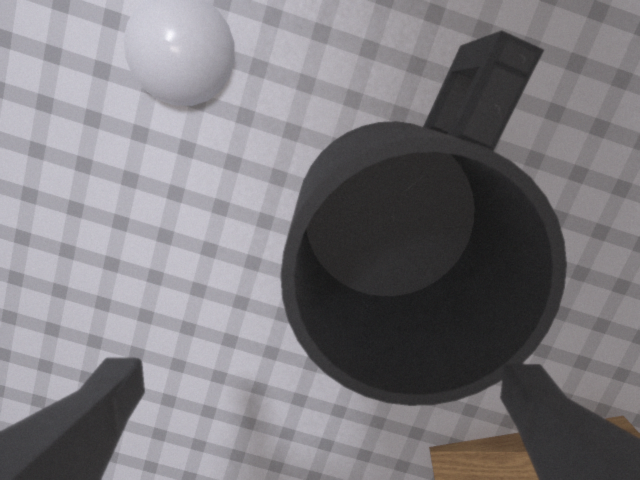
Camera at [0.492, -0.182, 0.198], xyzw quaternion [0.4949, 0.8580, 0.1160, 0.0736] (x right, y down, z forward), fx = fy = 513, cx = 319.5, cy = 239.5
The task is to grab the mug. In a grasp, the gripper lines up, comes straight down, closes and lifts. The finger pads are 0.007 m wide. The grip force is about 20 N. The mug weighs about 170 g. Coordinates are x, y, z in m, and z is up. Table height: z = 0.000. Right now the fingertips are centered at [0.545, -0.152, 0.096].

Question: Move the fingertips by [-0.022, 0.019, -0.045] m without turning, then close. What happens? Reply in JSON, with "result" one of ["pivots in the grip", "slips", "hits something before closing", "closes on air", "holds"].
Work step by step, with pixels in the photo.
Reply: Open fingertips: [281, 269] and [545, 273]
Their height above the table: 0.051 m
Way in: clear.
The fingers overlap it by 0.024 m from their tips.
Width at the pads: 0.070 m
Once gripped, the pads press on it head-on.
Weight: about 170 g
Center of mass: [407, 220], 0.012 m horizontally from the middle of where it's gripped
The pads can hold that.
Answer: {"result": "holds"}

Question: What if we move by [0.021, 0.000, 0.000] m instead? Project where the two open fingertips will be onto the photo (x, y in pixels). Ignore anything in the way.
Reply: [106, 445] and [448, 451]

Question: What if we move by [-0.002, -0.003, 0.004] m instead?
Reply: [129, 370] and [500, 376]

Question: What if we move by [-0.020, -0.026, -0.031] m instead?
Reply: [127, 214] and [427, 218]
